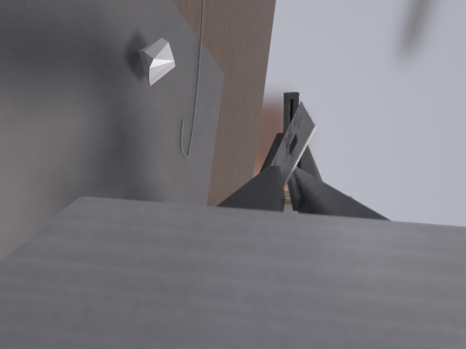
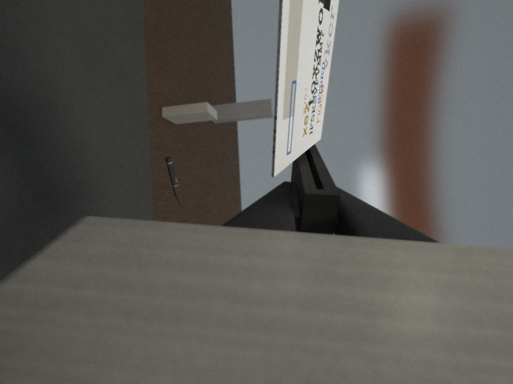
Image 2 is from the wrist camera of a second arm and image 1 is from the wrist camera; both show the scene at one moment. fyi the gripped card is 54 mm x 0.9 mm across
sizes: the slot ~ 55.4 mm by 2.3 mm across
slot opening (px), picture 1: (290, 137)
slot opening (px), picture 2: (311, 161)
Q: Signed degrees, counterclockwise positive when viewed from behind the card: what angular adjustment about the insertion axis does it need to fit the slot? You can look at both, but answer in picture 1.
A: +24
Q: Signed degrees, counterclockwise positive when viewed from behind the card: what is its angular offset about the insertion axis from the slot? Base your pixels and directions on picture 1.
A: -24
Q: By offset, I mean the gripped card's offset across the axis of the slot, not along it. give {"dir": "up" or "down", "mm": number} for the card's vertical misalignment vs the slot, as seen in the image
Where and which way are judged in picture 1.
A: {"dir": "up", "mm": 1}
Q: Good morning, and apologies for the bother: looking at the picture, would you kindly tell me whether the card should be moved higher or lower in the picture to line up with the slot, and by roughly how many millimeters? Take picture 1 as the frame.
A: Lower, by 1 mm
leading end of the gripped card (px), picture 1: (284, 136)
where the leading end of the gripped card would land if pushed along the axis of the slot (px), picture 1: (284, 135)
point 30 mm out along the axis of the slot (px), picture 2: (321, 81)
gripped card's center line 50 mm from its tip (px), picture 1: (284, 157)
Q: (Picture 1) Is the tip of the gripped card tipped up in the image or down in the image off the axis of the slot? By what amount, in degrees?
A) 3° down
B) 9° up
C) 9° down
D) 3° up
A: D
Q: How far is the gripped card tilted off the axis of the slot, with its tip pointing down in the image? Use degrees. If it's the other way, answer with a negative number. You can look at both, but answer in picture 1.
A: -3
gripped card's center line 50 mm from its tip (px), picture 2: (315, 5)
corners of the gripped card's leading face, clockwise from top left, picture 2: (273, 175), (318, 139), (319, 139), (275, 176)
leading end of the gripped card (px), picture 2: (301, 154)
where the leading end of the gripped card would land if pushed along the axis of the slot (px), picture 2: (300, 159)
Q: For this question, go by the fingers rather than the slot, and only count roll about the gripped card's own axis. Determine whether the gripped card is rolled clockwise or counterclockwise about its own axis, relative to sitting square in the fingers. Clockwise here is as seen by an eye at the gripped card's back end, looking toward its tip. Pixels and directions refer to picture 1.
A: clockwise
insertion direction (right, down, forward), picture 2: [-0.03, 0.91, 0.42]
